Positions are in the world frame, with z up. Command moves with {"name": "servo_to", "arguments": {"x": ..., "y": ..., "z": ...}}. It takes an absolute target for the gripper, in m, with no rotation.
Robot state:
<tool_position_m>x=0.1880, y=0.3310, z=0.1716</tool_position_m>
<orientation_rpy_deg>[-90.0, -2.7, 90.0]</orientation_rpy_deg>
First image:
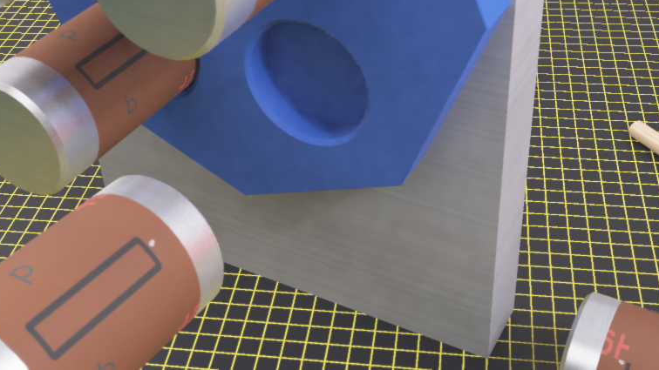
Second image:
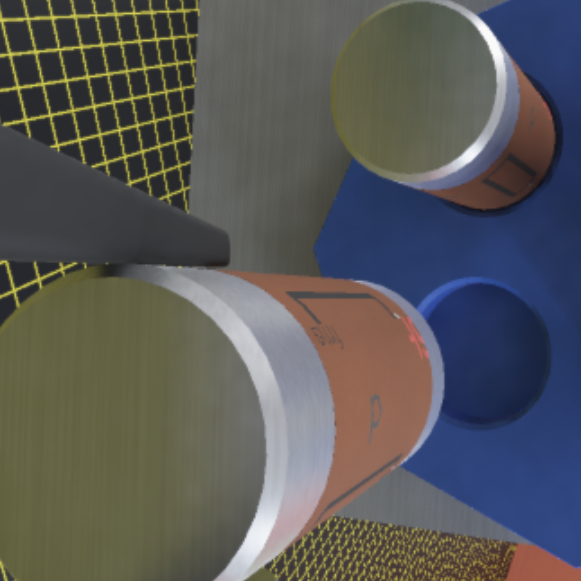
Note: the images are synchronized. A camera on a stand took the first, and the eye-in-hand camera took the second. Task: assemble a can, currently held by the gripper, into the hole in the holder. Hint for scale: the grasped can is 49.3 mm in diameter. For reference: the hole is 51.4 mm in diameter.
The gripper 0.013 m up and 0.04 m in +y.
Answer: {"name": "servo_to", "arguments": {"x": 0.1880, "y": 0.3710, "z": 0.1846}}
